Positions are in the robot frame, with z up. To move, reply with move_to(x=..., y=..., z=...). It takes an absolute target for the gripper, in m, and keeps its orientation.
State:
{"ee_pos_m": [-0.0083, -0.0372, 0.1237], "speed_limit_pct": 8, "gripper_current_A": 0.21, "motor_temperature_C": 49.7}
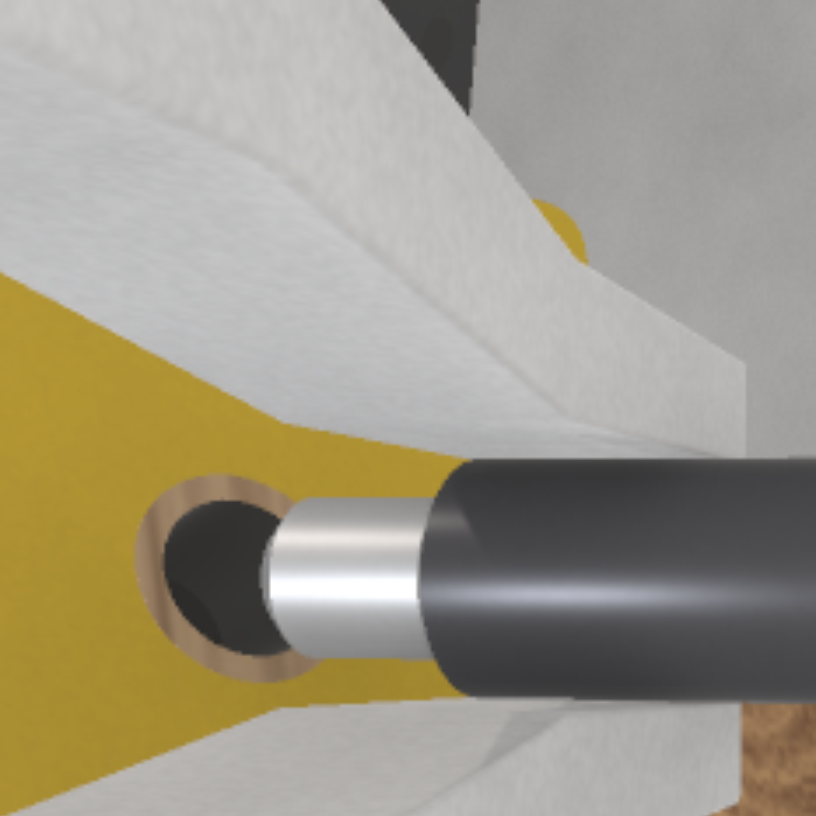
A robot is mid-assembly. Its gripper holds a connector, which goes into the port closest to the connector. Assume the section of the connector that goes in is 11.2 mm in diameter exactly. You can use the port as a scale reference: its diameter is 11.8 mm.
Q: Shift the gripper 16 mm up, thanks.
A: move_to(x=-0.0083, y=-0.0372, z=0.1397)
